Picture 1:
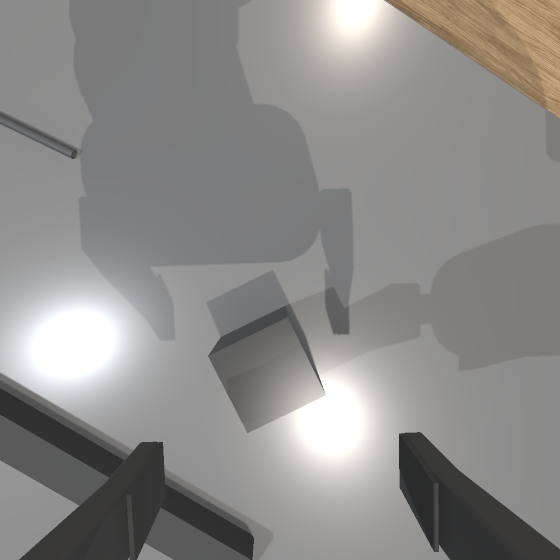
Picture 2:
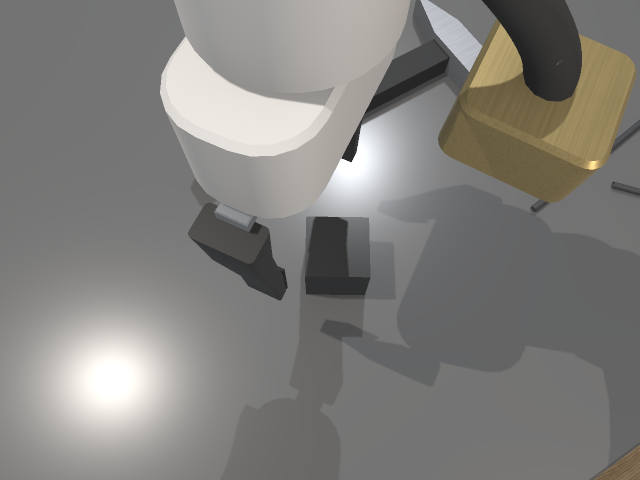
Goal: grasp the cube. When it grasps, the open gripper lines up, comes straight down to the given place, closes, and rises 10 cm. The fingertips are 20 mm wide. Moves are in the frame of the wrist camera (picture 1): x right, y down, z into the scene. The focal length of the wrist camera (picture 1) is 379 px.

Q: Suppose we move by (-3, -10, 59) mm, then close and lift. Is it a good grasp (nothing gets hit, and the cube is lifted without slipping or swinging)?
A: Yes.

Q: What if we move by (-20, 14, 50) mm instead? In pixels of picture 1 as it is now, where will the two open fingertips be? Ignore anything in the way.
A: (154, 446) and (325, 440)

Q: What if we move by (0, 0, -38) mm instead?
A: (119, 542) and (444, 530)

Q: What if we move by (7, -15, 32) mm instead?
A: (201, 399) and (390, 393)

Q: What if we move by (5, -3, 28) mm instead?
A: (196, 428) and (391, 421)

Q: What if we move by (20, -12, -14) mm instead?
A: (214, 452) and (476, 443)

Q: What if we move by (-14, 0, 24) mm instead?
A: (149, 440) and (348, 433)

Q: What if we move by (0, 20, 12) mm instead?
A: (173, 504) and (389, 496)
